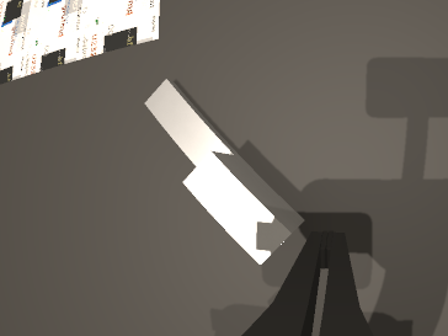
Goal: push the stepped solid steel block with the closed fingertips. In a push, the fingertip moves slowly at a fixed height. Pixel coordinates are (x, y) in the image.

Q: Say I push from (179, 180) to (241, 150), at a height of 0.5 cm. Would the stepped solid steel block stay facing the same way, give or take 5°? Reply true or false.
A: false
